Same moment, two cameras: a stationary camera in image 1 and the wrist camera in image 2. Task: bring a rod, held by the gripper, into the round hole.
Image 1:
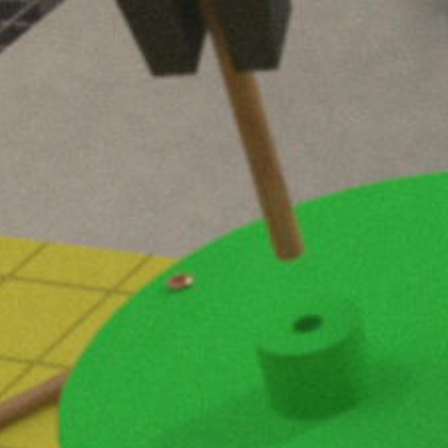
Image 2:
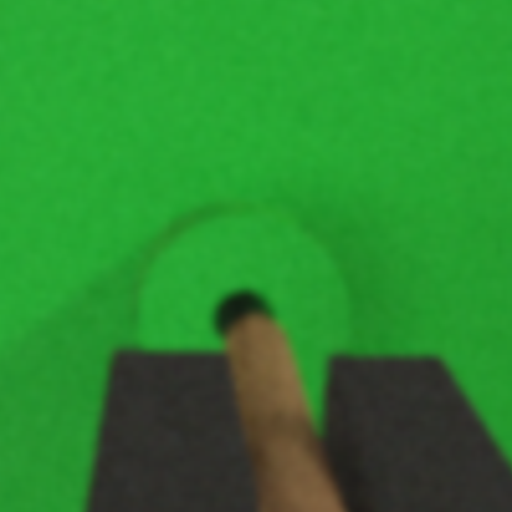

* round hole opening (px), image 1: (306, 323)
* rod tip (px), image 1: (290, 254)
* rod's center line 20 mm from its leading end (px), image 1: (260, 152)
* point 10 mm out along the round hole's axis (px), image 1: (294, 274)
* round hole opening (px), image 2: (243, 320)
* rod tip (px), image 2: (256, 347)
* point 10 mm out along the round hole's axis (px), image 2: (252, 339)
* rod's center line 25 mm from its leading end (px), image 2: (270, 406)
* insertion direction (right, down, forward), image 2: [0.02, -0.15, 0.99]
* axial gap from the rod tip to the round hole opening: 14.0 mm
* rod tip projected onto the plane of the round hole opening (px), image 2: (244, 320)
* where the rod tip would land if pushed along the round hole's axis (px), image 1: (307, 323)

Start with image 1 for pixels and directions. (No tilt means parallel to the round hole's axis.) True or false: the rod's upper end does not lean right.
true

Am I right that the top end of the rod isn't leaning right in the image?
Yes

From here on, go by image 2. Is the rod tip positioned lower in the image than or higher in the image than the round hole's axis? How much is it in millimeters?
0.0 mm

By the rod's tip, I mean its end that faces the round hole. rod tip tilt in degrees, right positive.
2

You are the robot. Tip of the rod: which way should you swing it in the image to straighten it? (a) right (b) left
b
